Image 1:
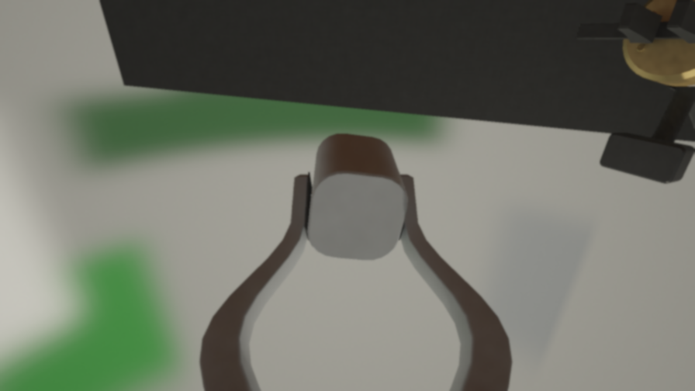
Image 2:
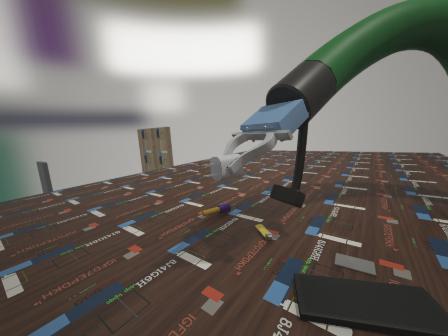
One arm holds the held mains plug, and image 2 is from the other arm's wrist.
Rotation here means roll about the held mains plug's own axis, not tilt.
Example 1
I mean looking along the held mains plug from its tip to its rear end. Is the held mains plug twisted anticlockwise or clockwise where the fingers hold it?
Anticlockwise
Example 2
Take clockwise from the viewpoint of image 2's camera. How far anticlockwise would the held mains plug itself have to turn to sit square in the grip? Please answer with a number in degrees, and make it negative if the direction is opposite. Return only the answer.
-8
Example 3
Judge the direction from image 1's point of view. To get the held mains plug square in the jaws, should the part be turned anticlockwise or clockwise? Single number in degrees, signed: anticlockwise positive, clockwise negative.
8
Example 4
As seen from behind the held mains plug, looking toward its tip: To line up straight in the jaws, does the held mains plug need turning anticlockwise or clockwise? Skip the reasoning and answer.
Anticlockwise
